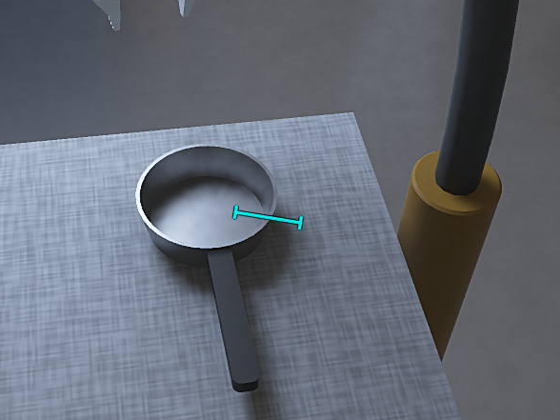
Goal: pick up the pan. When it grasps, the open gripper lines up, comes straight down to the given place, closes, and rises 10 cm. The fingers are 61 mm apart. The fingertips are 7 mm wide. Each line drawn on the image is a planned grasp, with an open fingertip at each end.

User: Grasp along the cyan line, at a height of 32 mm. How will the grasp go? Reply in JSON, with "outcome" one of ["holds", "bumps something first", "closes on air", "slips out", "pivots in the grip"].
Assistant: {"outcome": "pivots in the grip"}
